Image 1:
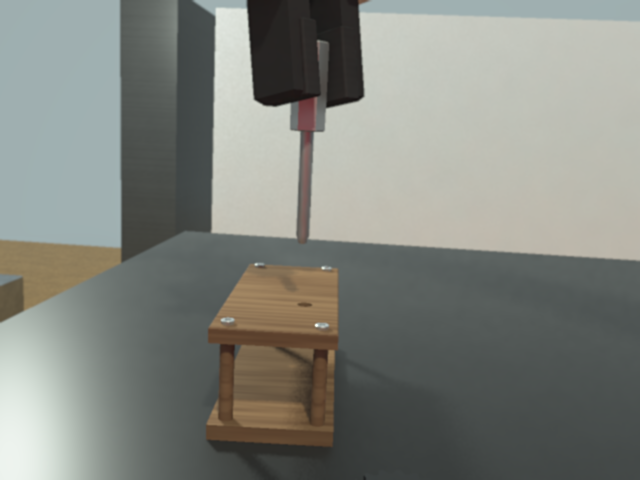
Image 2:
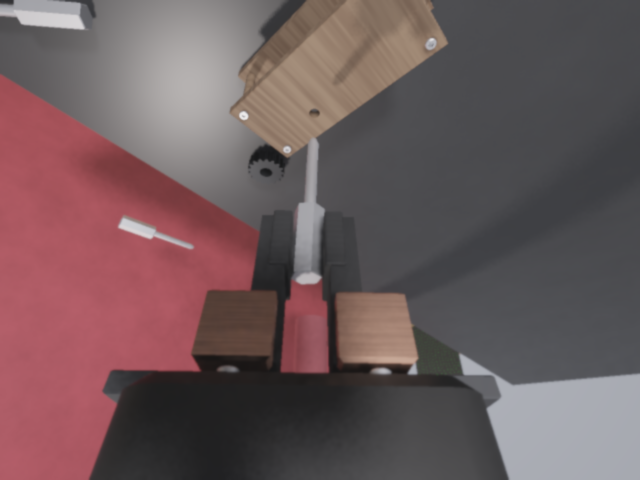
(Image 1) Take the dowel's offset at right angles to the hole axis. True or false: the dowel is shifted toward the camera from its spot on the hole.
False
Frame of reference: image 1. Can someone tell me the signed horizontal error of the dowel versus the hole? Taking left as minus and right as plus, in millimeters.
-2 mm
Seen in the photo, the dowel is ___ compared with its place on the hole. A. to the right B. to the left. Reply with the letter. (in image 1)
B
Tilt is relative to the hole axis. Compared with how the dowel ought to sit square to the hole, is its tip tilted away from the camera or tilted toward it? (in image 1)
Away from the camera
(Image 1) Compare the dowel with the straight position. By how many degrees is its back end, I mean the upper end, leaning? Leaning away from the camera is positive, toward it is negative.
-2°
